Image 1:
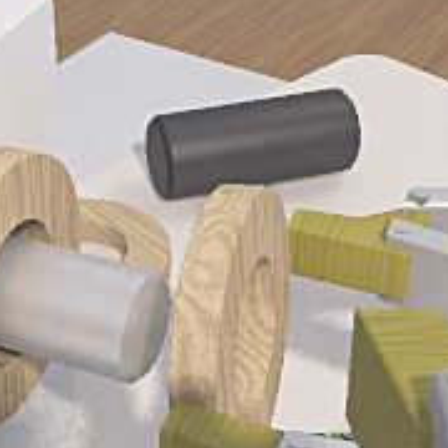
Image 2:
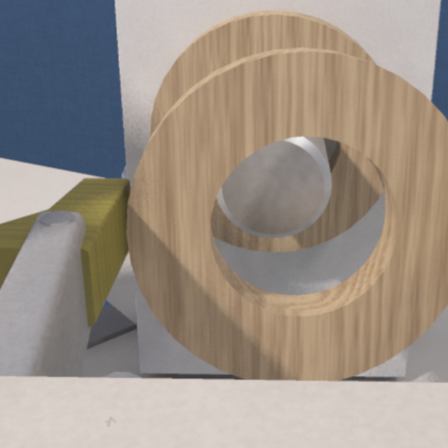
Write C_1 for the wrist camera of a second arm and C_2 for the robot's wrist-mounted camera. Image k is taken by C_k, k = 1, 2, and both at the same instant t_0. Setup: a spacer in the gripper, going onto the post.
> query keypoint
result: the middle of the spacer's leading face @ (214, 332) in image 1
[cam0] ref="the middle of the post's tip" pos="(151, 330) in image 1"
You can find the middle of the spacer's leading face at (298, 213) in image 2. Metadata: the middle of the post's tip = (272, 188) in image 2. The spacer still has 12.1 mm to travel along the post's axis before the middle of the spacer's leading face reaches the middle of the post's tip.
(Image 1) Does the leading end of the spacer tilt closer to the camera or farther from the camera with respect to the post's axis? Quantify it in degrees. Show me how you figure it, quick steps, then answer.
If it were straight, the spacer would be seen about 75° from end-on
It's seen about 75° from end-on
Its back end leans 75 - 75 = 0°
So: 0°
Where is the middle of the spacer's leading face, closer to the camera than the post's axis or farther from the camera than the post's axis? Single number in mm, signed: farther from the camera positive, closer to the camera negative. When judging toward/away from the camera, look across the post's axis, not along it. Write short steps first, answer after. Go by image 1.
Image 1: leading end at (214, 332), post at (151, 330)
Image 2: leading end at (298, 213), post at (272, 188)
Let g be the gap along the axis, d the offset away from image 1's camera, and s the offset downward in image 1
s ≈ -3.0 mm
In image 1 it looks 12.7 mm out along the axis: 0.95 g + 0.31 d = 12.7
In image 2 it looks 5.0 mm across the axis (right is positive): 0.76 d - 0.64 s = 5.0
Solving: g = 12.0 mm, d = 4.1 mm
So: 4.1
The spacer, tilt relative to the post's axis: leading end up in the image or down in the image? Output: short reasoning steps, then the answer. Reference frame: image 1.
Leading end at (214, 332)
10 mm back along its center line: (261, 337)
If it were straight, that would be at (259, 344)
The difference has a component of 6.9 px up in the image
At about 4.86 px/mm, that's 6.9 / 4.86 = 1.4 mm
Its back end leans asin(1.4 / 10) = 8° that way, so its leading end points down in the image
So: Down
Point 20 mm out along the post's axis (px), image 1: (242, 354)
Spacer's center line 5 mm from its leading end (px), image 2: (302, 222)
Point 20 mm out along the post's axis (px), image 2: (271, 229)
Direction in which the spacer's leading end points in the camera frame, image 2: [-0.09, -0.25, 0.96]
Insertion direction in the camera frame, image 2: [0.01, -0.35, 0.94]
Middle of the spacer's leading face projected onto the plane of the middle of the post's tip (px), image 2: (297, 190)
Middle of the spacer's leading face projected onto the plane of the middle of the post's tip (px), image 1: (161, 317)
